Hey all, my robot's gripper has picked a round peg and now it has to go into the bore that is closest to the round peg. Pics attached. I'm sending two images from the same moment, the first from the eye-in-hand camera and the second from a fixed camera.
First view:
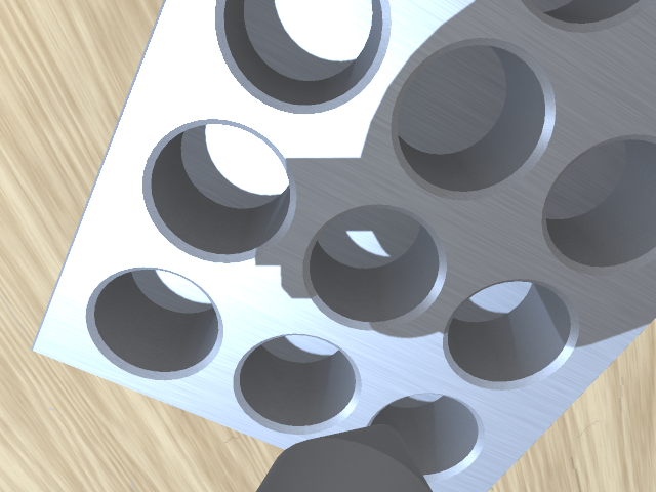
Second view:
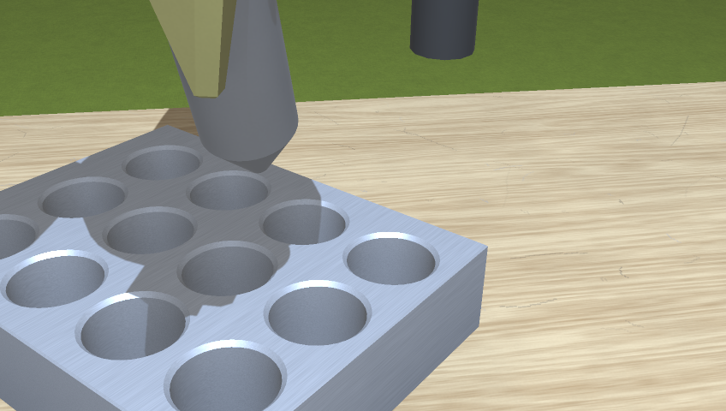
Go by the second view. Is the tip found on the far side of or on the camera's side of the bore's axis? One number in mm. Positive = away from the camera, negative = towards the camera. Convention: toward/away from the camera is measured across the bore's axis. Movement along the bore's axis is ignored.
-4.1

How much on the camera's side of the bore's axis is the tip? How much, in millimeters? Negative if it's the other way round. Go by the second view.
4.1

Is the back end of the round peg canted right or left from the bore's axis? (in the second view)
Left

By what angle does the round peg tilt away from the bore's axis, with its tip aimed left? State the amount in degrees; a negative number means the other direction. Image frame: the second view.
-8

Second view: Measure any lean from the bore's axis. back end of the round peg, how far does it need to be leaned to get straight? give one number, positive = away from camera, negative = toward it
+20°

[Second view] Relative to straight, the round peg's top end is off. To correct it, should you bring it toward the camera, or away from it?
away

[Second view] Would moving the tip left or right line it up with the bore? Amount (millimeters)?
Left, 11.2 mm

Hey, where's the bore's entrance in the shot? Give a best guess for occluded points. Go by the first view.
(374, 271)

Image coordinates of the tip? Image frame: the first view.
(385, 438)

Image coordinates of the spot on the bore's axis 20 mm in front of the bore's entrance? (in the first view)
(382, 323)

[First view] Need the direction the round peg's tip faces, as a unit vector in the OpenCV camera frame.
[0.36, -0.38, 0.85]

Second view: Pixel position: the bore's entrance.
(227, 266)

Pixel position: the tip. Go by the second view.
(259, 165)

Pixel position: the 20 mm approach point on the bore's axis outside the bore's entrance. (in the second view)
(223, 211)

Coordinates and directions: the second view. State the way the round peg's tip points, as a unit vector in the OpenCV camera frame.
[0.07, 0.65, 0.76]

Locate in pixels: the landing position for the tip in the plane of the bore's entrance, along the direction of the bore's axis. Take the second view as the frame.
(264, 271)

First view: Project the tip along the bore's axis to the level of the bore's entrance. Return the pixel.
(370, 316)
